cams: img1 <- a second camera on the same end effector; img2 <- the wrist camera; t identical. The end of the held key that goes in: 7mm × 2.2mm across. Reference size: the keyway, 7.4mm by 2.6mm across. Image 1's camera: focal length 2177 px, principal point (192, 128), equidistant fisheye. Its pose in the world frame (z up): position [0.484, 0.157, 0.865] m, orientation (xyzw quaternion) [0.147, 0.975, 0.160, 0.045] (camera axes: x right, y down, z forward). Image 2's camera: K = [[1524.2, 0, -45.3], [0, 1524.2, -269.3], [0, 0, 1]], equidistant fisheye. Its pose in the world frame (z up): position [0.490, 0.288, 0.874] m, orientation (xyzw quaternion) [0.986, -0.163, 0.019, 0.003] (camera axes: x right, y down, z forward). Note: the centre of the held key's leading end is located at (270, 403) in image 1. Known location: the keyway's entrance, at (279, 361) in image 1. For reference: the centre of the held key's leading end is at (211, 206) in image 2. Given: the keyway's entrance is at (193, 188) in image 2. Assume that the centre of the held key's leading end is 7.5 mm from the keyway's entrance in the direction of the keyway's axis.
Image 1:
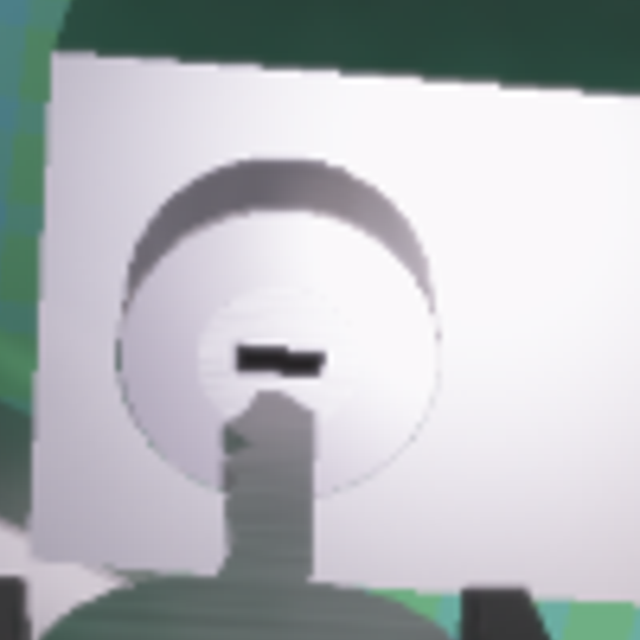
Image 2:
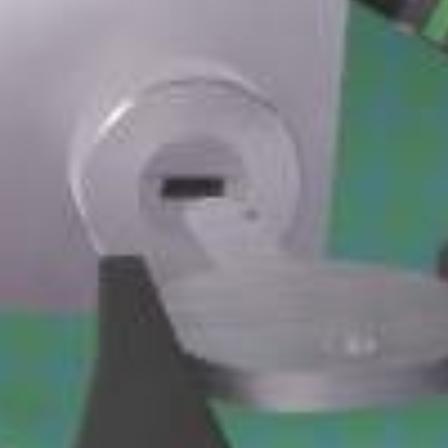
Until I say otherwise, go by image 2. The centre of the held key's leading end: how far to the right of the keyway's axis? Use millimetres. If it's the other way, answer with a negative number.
0.6

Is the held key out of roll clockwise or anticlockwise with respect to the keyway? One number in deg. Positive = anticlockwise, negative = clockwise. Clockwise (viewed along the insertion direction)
2.7

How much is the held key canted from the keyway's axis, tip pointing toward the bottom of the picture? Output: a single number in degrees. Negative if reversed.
2.2

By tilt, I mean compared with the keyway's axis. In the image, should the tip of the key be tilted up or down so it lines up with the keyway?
up
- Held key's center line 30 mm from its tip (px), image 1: (255, 623)
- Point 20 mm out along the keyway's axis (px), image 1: (278, 479)
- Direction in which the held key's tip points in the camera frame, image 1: [0.06, -0.36, 0.93]
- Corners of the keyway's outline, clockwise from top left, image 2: (162, 177), (225, 177), (223, 198), (161, 198)
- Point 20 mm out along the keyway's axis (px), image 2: (230, 244)
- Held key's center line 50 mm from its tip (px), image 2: (351, 368)
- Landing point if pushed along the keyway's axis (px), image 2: (198, 186)
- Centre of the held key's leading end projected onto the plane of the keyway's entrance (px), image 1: (271, 362)

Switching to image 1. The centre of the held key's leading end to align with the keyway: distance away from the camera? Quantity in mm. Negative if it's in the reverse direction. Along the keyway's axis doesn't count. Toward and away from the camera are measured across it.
-0.1

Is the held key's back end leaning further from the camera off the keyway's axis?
Yes
